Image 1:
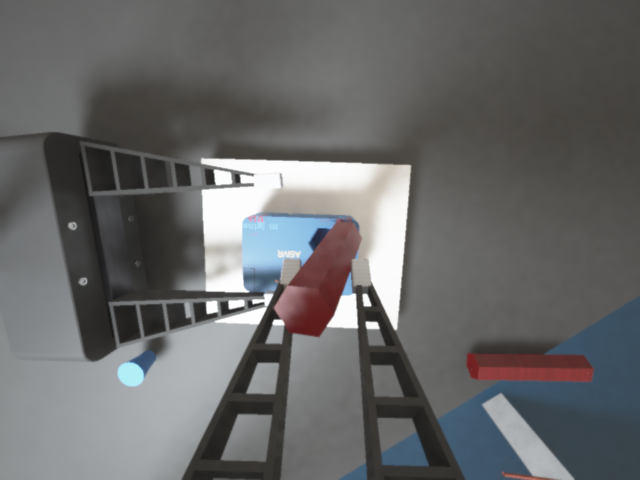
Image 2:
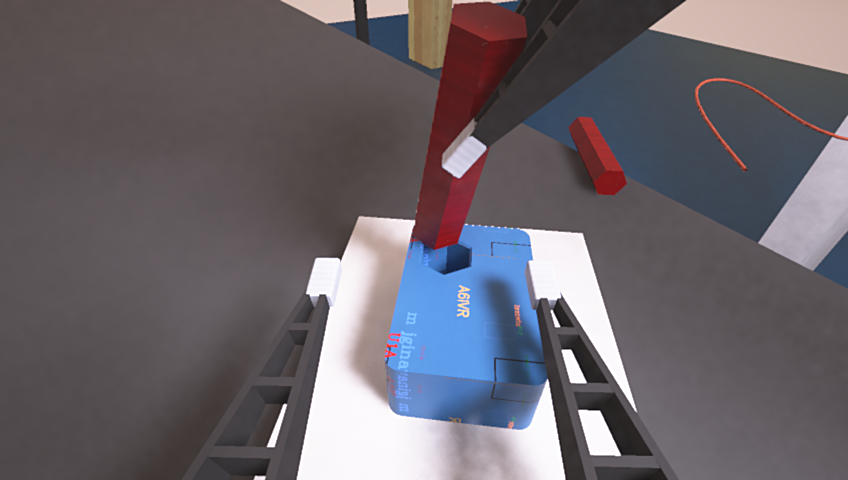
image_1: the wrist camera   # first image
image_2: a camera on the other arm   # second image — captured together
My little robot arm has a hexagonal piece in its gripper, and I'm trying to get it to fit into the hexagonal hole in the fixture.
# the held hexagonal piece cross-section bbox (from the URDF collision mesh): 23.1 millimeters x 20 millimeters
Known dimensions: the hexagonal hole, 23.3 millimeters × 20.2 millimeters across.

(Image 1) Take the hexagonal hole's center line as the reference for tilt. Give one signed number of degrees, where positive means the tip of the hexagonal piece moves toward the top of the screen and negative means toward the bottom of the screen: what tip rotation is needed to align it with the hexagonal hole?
-8
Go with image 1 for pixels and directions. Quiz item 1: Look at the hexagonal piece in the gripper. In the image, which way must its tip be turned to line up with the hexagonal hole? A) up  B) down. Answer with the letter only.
B
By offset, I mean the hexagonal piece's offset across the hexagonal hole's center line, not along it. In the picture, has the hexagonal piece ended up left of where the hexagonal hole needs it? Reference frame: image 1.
No
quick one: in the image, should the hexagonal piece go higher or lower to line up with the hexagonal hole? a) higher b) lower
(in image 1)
b
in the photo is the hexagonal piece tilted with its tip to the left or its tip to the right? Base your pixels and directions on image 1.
right
